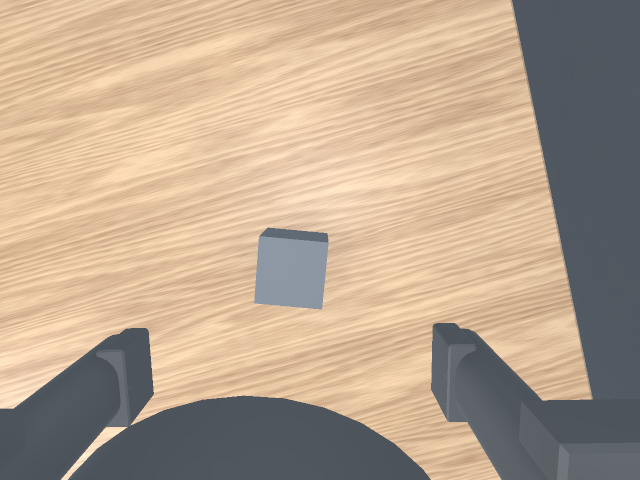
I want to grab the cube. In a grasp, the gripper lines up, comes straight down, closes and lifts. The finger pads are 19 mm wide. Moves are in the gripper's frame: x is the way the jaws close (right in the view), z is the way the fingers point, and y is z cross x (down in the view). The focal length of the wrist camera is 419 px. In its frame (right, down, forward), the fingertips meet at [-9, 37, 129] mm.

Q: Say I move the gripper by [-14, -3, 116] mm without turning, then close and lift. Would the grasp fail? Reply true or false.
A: false

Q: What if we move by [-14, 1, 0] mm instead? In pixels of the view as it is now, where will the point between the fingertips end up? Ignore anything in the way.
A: [245, 363]

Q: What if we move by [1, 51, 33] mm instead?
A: [302, 443]
